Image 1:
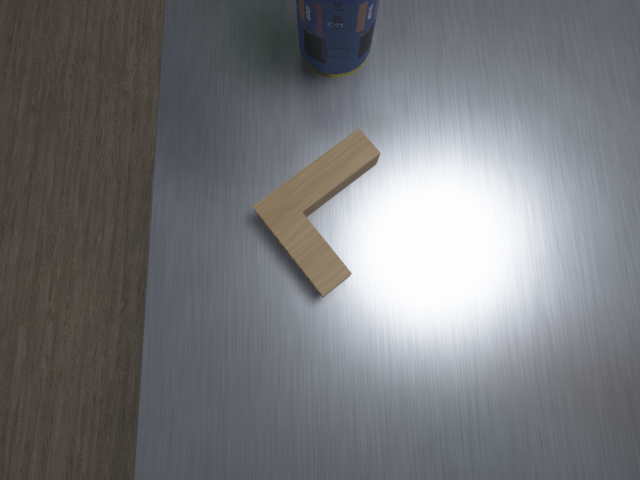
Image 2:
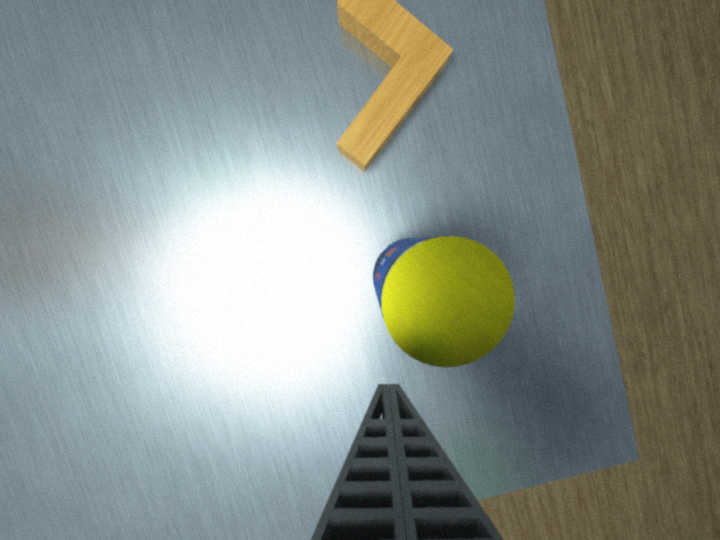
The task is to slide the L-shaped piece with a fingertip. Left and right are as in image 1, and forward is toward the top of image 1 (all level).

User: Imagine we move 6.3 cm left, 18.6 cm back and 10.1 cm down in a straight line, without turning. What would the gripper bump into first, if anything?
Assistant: Nothing
